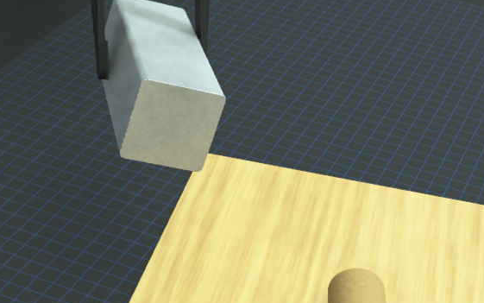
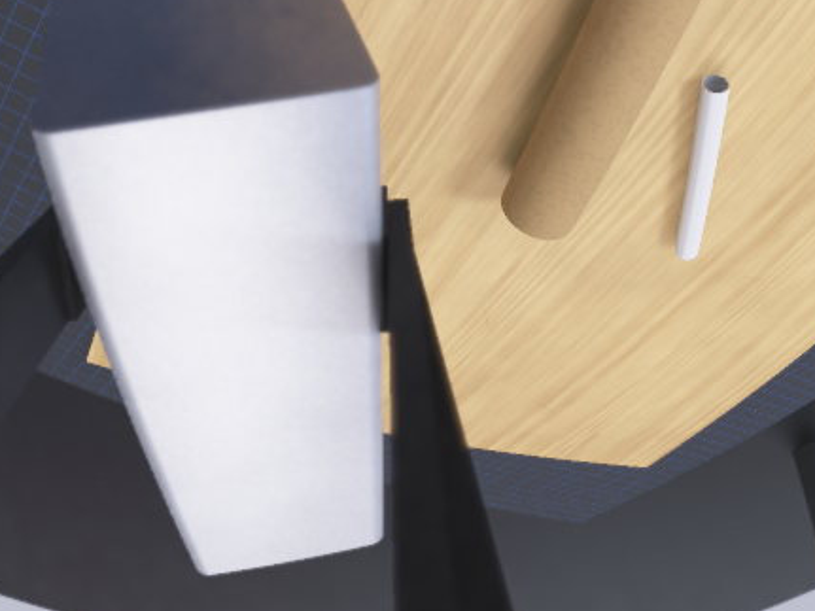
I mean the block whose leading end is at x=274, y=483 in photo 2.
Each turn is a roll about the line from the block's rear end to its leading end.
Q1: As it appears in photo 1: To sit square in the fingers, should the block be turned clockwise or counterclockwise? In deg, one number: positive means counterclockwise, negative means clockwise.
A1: +15
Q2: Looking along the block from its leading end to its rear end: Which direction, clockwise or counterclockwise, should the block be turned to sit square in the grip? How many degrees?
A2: 15 degrees counterclockwise
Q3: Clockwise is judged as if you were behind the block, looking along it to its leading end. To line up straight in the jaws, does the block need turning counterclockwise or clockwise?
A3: clockwise
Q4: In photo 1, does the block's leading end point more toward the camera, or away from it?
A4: toward
